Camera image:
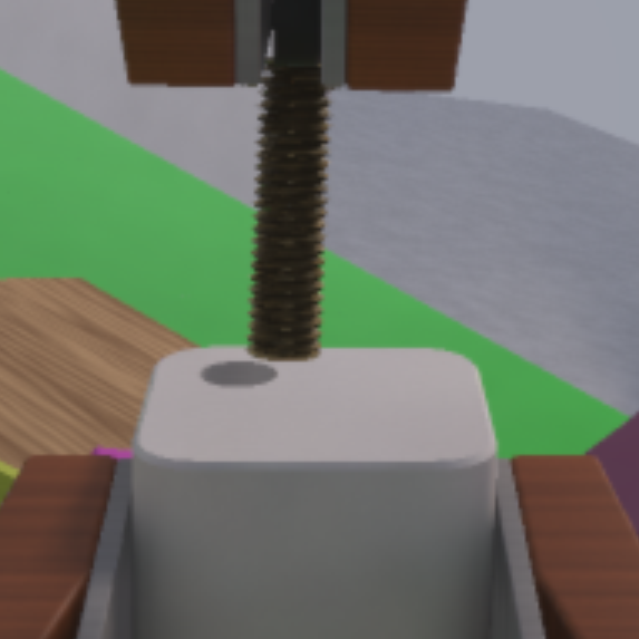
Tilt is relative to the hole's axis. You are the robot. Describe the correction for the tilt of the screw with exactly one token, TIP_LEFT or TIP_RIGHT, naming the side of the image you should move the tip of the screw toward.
TIP_RIGHT

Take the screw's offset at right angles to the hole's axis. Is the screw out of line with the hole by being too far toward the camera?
Yes

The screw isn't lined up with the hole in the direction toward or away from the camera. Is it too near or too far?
Too near

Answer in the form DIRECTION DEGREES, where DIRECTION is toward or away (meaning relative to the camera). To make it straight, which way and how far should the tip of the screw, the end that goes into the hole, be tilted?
away 6

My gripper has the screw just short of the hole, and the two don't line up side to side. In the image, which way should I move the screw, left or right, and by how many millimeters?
Left, 3.7 mm

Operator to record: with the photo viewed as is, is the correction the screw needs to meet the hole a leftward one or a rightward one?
Leftward
